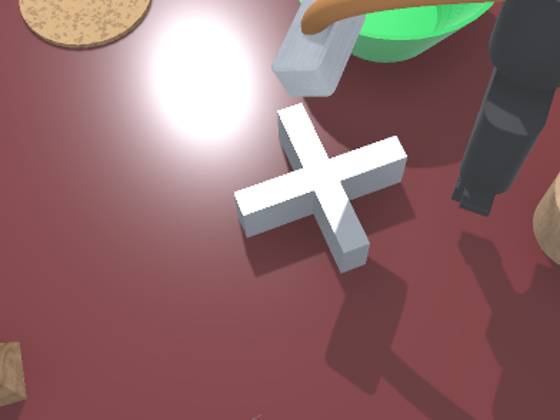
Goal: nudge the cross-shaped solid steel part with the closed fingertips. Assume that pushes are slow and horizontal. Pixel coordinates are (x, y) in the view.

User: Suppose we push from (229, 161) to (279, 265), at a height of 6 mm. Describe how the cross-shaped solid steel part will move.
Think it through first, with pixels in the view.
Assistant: In the view, it goes mostly down.
The center of mass is at (321, 187). Projected to the push's height, it's at (320, 194).
The push's line passes left of the center of mass.
Pushing down, left of the center of mass, turns it counterclockwise.
Answer: It slides, and turns counterclockwise by about 45° (seen from above).
